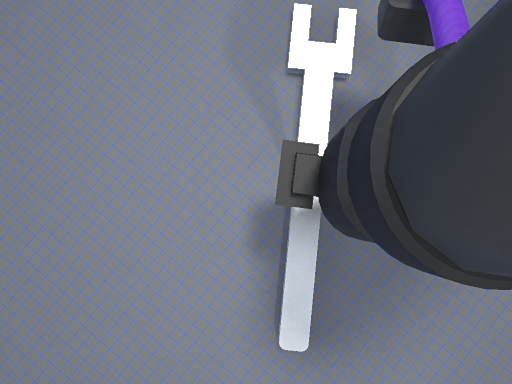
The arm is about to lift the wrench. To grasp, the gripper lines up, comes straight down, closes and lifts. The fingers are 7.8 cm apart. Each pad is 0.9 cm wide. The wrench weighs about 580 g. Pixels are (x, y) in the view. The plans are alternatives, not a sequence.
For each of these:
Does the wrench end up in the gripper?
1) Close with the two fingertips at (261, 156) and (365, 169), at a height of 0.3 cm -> Yes
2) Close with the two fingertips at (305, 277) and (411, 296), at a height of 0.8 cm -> No
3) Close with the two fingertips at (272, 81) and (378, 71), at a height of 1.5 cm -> No
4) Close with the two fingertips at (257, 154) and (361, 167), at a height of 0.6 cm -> Yes
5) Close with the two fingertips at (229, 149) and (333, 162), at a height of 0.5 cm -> Yes
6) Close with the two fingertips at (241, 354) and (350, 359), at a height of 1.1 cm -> No
